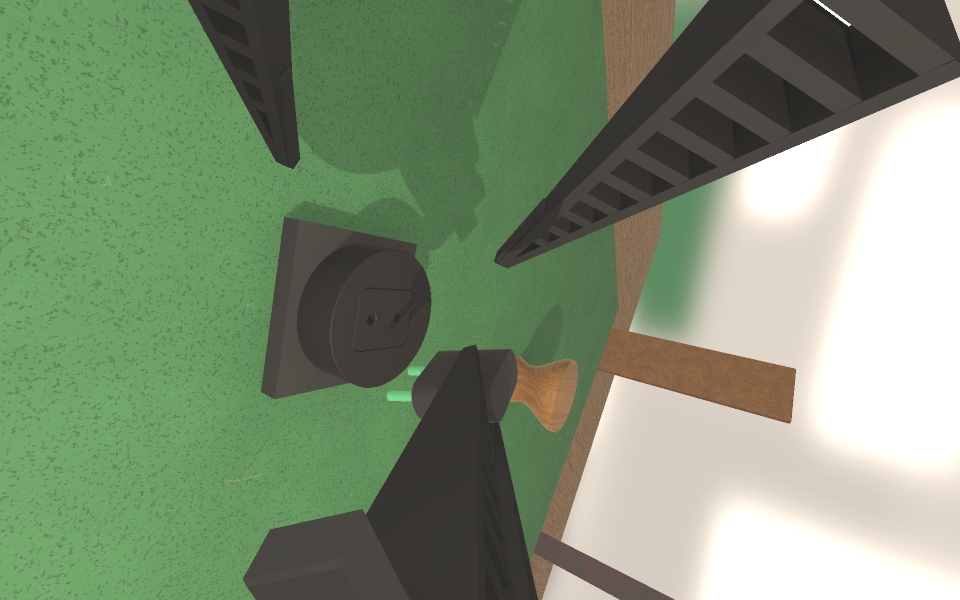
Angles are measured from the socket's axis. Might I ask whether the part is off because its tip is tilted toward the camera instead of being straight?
Yes
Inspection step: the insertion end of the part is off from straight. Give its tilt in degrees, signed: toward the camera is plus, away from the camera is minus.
2°
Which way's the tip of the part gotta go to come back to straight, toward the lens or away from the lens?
Away
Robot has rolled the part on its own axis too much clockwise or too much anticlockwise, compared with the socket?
anticlockwise
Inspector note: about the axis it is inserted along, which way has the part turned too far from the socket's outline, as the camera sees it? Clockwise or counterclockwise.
counterclockwise
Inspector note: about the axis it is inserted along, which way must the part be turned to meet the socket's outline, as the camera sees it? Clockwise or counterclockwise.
clockwise
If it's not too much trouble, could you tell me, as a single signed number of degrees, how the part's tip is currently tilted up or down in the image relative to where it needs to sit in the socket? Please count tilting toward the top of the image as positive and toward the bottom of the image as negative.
-17°
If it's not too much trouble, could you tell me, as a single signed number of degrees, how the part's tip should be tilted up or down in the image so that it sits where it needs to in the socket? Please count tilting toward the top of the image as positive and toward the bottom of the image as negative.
+17°
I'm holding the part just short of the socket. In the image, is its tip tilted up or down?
Down
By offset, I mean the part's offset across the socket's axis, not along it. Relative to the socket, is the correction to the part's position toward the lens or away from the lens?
Away from the lens
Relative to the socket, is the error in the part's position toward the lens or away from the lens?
Toward the lens
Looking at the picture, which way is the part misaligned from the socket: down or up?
Down
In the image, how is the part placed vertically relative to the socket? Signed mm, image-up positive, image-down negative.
-26.4 mm
